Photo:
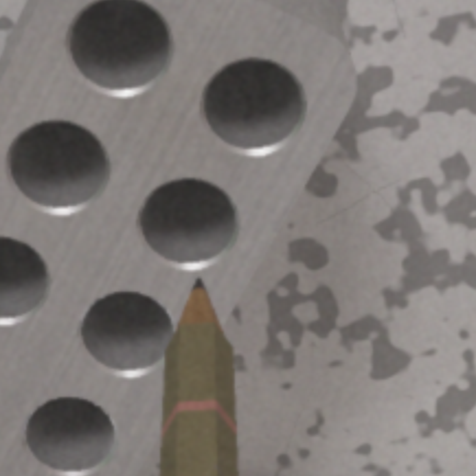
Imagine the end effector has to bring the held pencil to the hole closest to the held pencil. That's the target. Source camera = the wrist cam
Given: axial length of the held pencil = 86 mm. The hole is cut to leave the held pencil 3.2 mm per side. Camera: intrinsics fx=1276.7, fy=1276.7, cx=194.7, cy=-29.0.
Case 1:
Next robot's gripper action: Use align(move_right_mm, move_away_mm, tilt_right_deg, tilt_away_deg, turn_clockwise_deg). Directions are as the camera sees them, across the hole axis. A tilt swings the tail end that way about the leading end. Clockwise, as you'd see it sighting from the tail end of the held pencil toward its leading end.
align(-1.7, 0.7, 0, 0, 0)
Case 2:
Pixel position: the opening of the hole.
(188, 224)
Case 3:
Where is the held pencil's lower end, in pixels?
(199, 280)
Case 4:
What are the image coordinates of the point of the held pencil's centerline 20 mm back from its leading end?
(198, 359)
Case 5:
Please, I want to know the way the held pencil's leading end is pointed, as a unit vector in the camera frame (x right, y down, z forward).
[0.00, -0.32, 0.95]
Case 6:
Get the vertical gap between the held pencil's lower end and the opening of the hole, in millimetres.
18 mm
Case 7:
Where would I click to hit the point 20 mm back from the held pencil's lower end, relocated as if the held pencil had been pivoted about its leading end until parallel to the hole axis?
(199, 359)
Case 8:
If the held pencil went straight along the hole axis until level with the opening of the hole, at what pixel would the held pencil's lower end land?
(198, 220)
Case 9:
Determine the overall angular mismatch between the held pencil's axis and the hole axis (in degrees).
0°
